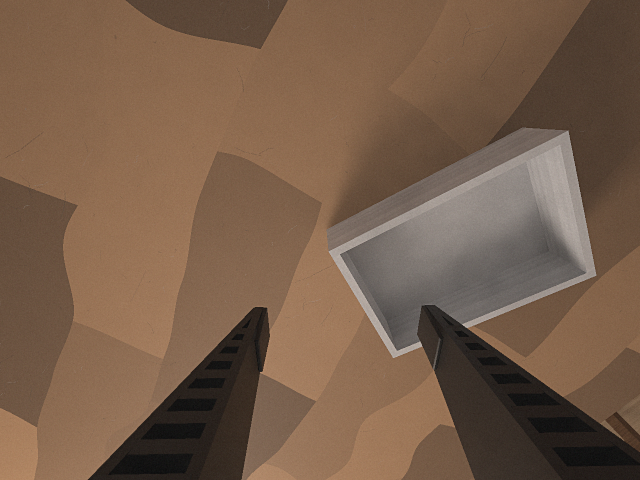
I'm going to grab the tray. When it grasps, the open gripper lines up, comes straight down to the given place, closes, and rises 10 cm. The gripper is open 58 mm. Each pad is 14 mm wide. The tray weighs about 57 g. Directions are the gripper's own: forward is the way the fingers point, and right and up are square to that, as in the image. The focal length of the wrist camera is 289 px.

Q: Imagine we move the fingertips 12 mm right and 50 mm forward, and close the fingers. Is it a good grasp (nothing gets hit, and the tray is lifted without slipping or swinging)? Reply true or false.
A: true
